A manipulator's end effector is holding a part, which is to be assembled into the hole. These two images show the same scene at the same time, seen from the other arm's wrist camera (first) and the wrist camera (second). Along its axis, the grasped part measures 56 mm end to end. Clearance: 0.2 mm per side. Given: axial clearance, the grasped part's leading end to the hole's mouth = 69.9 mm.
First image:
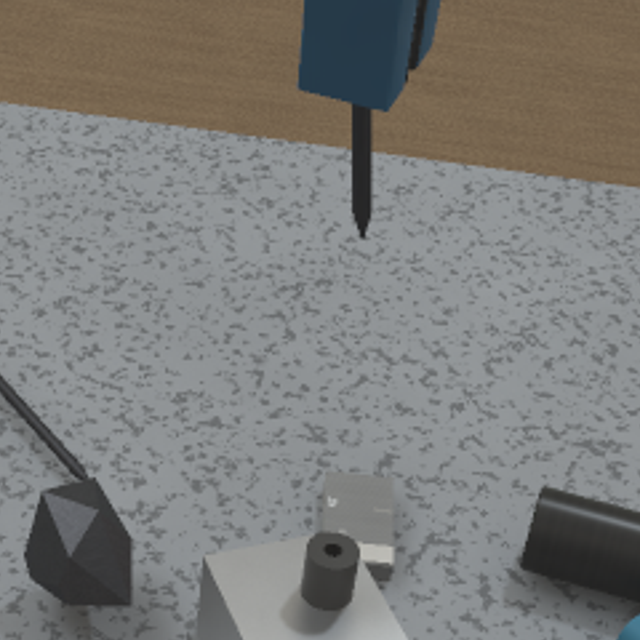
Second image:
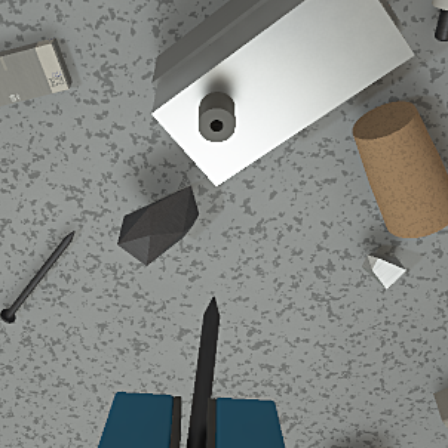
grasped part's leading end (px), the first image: (362,238)
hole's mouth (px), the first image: (333,550)
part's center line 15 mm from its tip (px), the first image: (361,154)
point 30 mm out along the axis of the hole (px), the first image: (352,429)
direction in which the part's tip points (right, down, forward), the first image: [0.04, 0.84, 0.53]
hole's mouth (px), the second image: (216,125)
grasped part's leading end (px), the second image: (213,297)
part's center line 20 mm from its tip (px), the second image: (203,381)
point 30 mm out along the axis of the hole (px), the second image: (215,180)
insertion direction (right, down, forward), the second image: [0.06, -0.55, 0.84]
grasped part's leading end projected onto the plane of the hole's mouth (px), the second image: (217,137)
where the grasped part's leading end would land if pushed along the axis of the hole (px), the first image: (315,545)
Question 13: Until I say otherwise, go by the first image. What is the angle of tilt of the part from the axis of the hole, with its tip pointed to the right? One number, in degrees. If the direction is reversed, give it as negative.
8
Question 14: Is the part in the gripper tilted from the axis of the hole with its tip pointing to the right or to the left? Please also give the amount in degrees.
8° right
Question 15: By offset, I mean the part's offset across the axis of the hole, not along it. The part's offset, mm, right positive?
-3 mm
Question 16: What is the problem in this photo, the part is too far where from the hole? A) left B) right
A
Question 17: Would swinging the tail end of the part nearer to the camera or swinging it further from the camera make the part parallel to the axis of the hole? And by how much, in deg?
6° nearer
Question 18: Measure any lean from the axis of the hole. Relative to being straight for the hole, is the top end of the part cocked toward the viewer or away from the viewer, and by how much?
Away from the viewer, 6°
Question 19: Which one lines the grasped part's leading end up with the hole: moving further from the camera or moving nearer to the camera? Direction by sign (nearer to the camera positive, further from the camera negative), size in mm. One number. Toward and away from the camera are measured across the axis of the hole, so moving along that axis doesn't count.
0
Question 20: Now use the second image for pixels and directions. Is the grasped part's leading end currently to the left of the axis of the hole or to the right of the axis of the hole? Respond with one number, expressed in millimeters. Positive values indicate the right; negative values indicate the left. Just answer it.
0
